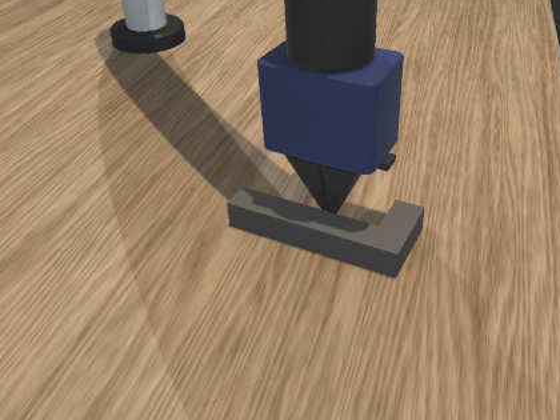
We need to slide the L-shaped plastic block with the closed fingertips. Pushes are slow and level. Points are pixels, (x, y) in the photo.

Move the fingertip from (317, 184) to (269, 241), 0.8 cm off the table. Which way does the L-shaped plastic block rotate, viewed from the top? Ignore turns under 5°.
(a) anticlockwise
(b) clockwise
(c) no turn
a
